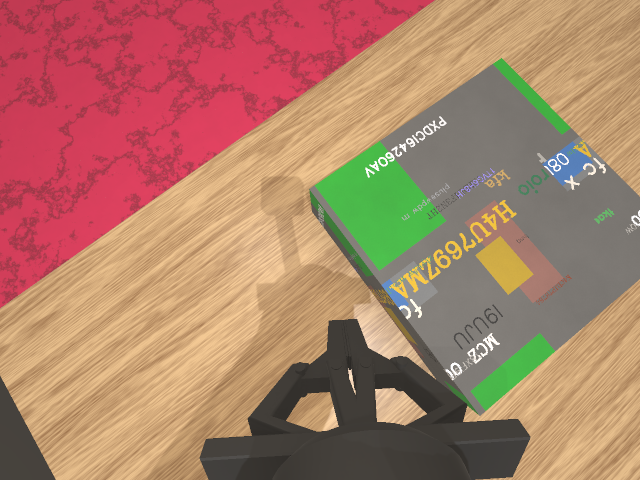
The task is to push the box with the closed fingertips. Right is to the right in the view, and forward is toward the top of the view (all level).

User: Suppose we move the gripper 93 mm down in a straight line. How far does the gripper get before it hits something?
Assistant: All the way
